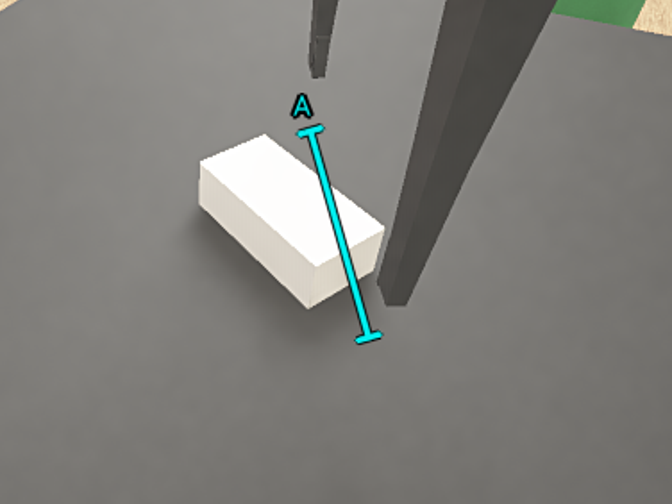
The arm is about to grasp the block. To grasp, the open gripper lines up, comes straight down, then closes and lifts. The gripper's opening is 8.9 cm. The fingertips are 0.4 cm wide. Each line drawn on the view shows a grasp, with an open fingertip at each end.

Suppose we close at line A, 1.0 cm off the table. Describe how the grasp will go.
It slips out as the fingers close.
